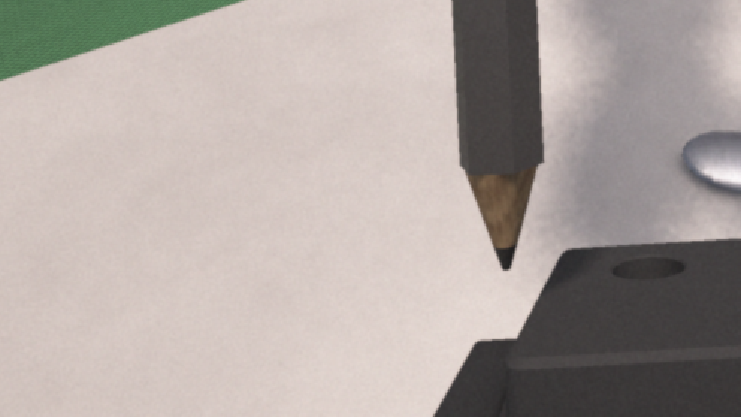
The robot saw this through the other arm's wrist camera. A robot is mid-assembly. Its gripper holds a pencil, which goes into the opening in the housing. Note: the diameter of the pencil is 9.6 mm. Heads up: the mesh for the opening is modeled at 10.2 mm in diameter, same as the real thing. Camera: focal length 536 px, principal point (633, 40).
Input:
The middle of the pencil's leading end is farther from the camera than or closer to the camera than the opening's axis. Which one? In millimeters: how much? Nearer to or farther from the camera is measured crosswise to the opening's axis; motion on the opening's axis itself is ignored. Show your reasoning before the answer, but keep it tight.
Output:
Leading end at (506, 268), opening at (648, 266)
Gap along the axis ≈ 5.4 mm
Pushed straight in, it lands at (508, 318)
Its miss has a component of 36.5 px closer to the camera
Scale that way ≈ 2.84 px/mm
Offset = 36.5 / 2.84 = 12.9 mm
So: Closer, 12.9 mm
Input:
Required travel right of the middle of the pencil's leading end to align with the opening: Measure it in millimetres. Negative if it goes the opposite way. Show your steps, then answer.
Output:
Leading end at (506, 268), opening at (648, 266)
Gap along the axis ≈ 5.4 mm
Pushed straight in, it lands at (508, 318)
Its miss has a component of 140.8 px left
Scale that way ≈ 7.99 px/mm
Offset = 140.8 / 7.99 = 17.6 mm
So: +17.6
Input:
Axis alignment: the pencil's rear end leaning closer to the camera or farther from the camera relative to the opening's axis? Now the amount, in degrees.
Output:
Closer, 8 deg
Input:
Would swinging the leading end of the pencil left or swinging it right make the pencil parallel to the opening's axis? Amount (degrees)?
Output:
Right, 1 deg
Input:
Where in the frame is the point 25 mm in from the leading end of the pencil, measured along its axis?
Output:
(496, 48)
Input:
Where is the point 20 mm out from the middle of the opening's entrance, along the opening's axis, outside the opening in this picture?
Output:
(638, 121)
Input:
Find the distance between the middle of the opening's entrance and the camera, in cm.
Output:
8.1 cm
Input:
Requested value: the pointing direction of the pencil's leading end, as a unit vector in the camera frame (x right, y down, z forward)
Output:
[0.04, 1.00, 0.04]
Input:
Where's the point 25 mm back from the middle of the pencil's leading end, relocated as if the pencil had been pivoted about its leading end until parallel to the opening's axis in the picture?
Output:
(497, 49)
